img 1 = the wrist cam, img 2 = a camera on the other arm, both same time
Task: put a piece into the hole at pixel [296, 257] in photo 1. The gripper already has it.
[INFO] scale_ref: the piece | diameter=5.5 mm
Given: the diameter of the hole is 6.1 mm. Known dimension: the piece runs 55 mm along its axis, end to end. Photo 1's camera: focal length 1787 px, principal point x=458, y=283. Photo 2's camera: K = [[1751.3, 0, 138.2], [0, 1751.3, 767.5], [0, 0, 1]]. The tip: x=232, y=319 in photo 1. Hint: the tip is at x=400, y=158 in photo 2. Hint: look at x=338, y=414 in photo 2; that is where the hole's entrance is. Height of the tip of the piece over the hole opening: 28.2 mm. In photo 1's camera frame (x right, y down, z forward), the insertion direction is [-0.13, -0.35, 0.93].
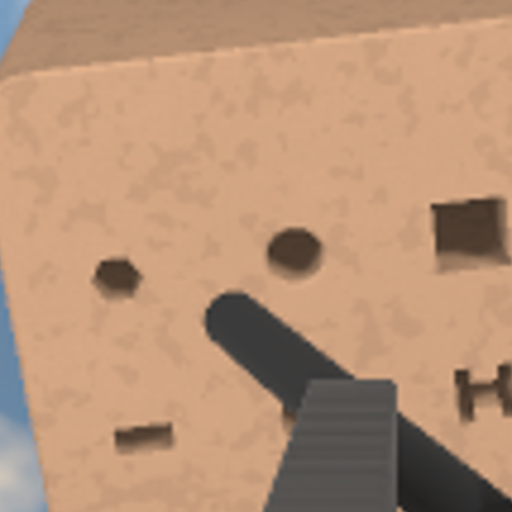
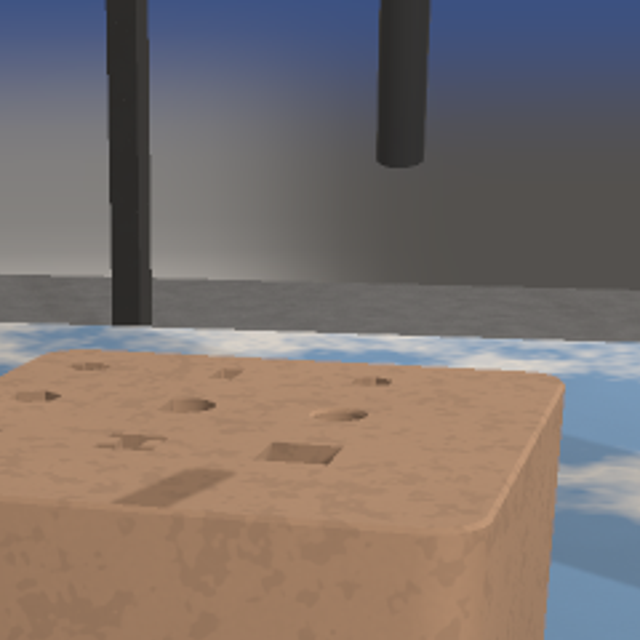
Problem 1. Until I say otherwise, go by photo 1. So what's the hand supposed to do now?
Tilt the piece's back end 18.0° left and 3.9° away from the camera, pivoting on its tip. Shift the piece 6.8 mm right and 4.4 mm away from the camera. Then slide it straight in.
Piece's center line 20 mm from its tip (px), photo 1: x=308, y=383
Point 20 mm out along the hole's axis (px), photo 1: x=304, y=324
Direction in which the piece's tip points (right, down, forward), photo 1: [-0.42, -0.25, 0.87]
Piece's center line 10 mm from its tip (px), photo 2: x=402, y=69
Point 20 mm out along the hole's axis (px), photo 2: x=344, y=239
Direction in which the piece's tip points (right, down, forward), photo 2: [0.07, 0.74, 0.67]
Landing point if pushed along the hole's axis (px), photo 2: x=389, y=405
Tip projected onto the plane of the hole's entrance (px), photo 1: x=230, y=223
